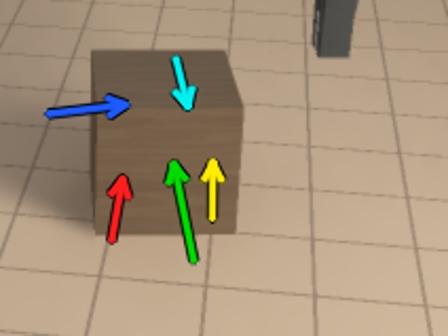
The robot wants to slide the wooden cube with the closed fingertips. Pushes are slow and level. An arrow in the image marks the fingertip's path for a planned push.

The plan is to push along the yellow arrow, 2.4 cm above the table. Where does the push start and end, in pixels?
From (212, 218) to (212, 162)

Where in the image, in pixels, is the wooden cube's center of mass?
(161, 140)

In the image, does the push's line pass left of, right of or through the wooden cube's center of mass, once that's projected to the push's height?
Right of it

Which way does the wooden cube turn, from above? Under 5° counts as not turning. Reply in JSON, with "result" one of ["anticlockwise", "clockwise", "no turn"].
{"result": "anticlockwise"}
